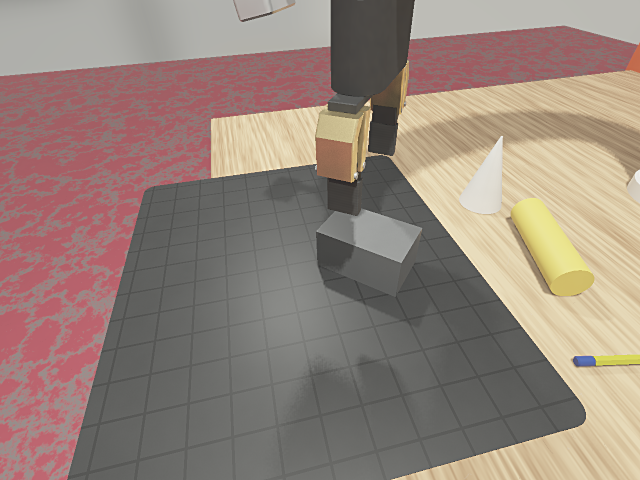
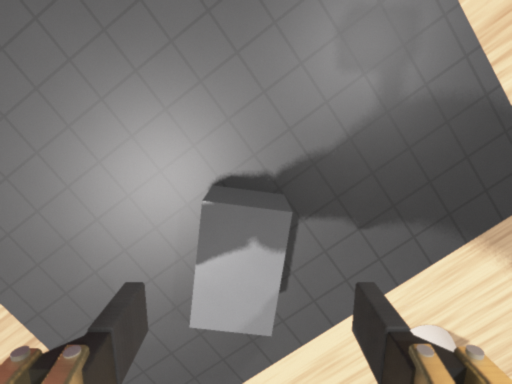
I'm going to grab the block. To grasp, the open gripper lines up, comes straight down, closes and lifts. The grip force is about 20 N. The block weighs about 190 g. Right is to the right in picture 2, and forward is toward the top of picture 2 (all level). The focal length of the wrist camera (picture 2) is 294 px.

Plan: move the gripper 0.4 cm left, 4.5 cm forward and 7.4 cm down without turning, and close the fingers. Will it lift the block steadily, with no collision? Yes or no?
No

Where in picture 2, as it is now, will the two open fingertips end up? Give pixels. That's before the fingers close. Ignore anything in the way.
(174, 177) and (314, 178)

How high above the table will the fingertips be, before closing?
2.2 cm
